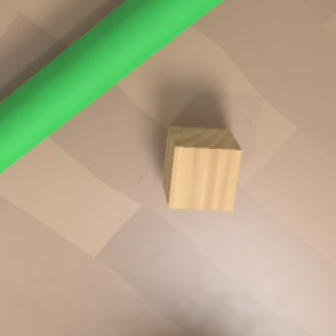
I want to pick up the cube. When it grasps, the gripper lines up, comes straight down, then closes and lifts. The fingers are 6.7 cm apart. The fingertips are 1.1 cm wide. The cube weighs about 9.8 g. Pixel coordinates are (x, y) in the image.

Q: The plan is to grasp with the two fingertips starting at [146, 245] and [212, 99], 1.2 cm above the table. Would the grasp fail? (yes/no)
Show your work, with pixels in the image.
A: Way in: clear.
The fingers overlap it by 1.3 cm from their tips.
Width at the pads: 2.7 cm
Once gripped, the pads press on it about 10° from head-on.
Weight: about 9.8 g
Center of mass: [199, 167], 0.8 cm horizontally from the middle of where it's gripped
The pads can hold that.
Answer: no
